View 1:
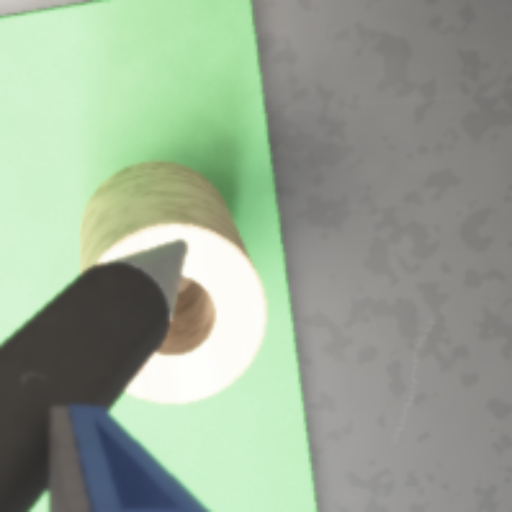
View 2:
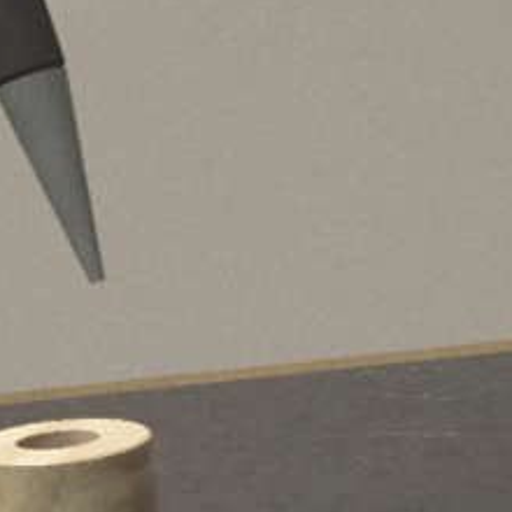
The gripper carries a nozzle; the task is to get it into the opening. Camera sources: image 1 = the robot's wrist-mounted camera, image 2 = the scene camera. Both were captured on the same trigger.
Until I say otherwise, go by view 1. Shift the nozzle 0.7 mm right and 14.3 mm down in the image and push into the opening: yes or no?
No. Tilt the nozzle's back end 16 degrees right, pivoting on its leading end. Then make that move, and slide it straight in.
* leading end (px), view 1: [180, 246]
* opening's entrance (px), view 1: [173, 315]
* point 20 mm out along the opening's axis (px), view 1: [183, 361]
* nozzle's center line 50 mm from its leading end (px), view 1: [64, 369]
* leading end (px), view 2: [97, 281]
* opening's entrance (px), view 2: [57, 439]
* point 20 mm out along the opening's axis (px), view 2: [43, 294]
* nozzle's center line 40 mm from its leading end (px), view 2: [8, 14]
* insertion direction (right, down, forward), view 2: [0.10, 0.99, 0.12]
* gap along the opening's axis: 19.3 mm
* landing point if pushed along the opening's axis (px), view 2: [110, 415]
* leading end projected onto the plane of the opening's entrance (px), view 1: [170, 212]

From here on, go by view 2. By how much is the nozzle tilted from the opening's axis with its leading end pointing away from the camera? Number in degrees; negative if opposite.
-9

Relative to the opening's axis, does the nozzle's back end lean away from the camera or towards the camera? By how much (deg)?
away, 9 degrees
